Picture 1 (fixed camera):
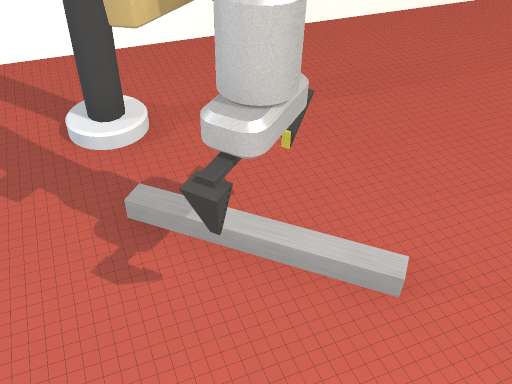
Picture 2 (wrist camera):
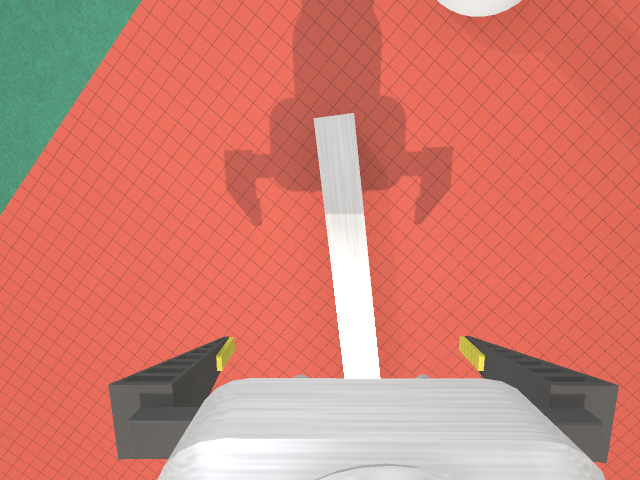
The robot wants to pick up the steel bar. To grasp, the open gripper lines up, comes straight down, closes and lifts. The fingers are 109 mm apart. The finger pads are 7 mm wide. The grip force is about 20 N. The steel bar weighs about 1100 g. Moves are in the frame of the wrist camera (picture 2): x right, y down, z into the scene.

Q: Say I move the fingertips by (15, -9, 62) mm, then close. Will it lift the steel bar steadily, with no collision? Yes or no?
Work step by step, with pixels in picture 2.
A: Open fingertips: (283, 296) and (433, 295)
Their height above the table: 11 mm
Way in: clear.
The fingers overlap it by 10 mm from their tips.
Width at the pads: 26 mm
Once gripped, the pads press on it about 5° from head-on.
Weight: about 1100 g
Center of mass: (352, 296), 1 mm horizontally from the middle of where it's gripped
The pads can hold that.
Answer: Yes

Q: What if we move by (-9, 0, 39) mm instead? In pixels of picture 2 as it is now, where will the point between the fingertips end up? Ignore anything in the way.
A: (325, 318)

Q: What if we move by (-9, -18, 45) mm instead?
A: (325, 288)

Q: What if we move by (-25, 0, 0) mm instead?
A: (295, 342)

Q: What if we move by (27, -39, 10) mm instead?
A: (395, 262)
